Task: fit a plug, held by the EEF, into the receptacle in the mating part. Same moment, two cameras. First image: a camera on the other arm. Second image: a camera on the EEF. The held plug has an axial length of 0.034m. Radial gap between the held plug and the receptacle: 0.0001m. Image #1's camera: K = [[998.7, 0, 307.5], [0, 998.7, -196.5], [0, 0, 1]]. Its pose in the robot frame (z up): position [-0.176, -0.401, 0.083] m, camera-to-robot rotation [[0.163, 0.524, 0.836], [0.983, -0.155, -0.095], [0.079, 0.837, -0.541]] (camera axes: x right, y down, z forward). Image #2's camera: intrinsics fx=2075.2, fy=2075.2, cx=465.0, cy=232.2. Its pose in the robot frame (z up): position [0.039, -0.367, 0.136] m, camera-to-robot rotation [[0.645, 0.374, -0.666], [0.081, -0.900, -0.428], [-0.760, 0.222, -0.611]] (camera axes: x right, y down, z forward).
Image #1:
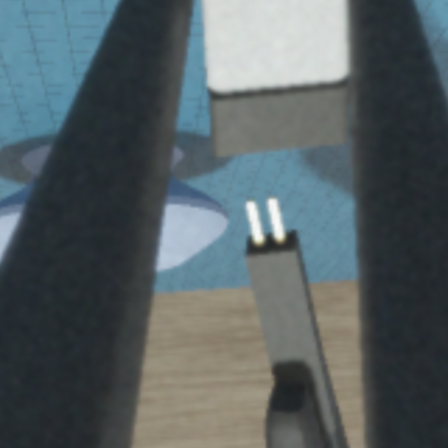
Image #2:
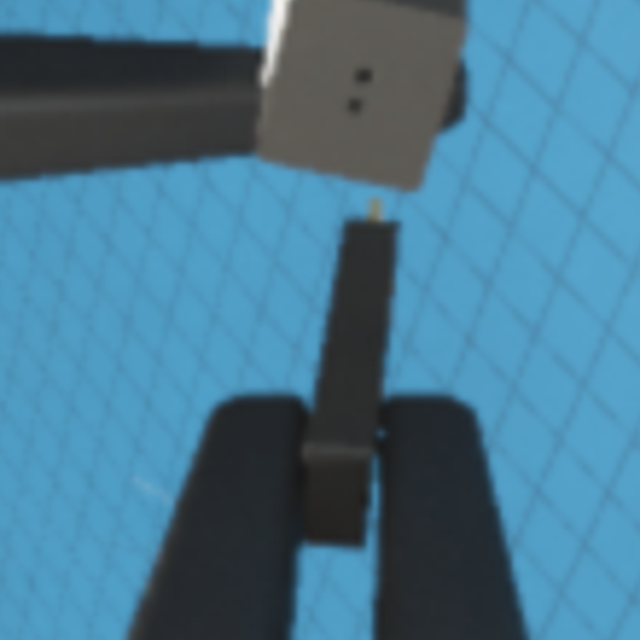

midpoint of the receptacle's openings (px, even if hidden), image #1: (275, 114)
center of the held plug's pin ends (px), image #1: (261, 199)
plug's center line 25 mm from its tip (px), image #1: (299, 369)
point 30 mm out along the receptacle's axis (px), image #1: (283, 322)
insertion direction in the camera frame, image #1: [-0.02, -0.94, -0.33]
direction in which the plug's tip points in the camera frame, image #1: [-0.18, -0.95, -0.27]
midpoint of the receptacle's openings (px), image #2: (360, 92)
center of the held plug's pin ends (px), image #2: (374, 221)
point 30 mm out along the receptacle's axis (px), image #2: (351, 358)
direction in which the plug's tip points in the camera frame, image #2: [0.02, -0.42, 0.91]
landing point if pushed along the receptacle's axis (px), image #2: (376, 120)
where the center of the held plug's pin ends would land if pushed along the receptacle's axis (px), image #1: (257, 107)
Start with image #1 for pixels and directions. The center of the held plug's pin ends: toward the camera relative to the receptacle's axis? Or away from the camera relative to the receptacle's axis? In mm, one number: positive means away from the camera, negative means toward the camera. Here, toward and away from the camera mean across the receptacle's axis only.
1.5
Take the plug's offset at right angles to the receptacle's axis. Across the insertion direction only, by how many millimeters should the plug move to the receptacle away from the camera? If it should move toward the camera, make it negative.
-1.5 mm
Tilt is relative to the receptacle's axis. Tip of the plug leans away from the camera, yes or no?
Yes
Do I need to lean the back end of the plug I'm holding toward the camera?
No.
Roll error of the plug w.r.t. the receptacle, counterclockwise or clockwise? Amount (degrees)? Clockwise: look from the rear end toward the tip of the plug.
Hard to tell from this view: probably between 8° clockwise and 21° counterclockwise. A closer look or another angle would help.
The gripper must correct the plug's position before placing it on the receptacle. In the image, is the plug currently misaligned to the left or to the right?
To the left
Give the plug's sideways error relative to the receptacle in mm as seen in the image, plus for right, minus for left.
-2.0 mm
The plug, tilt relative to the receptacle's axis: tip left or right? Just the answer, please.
left
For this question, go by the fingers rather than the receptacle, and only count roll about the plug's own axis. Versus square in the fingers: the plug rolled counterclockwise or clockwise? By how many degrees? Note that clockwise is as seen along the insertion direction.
Hard to tell from this view: somewhere between 23° clockwise and 6° counterclockwise. A closer look or another angle would help.
